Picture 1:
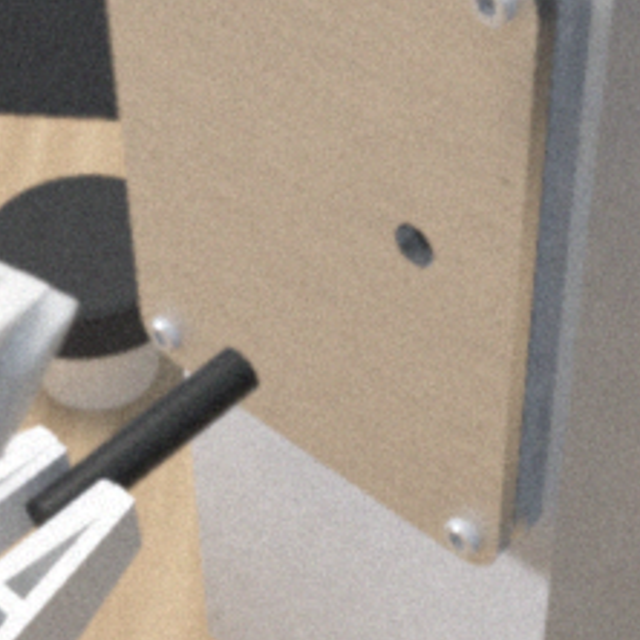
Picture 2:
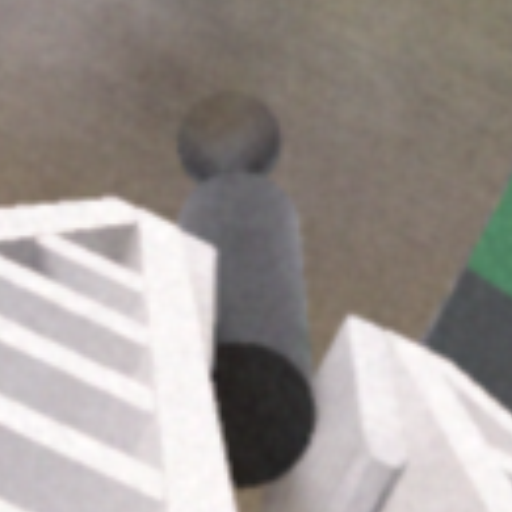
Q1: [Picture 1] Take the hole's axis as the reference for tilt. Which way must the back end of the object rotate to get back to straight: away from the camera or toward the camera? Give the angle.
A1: Toward the camera, 4°
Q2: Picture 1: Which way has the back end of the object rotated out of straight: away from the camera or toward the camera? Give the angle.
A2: Away from the camera, 4°
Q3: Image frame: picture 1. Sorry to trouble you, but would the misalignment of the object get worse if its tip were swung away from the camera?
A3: No
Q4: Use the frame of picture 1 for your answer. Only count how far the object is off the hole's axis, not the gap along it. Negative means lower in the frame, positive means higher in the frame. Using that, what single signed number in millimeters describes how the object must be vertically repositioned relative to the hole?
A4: -1.0 mm
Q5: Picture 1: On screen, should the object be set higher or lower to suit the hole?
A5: lower
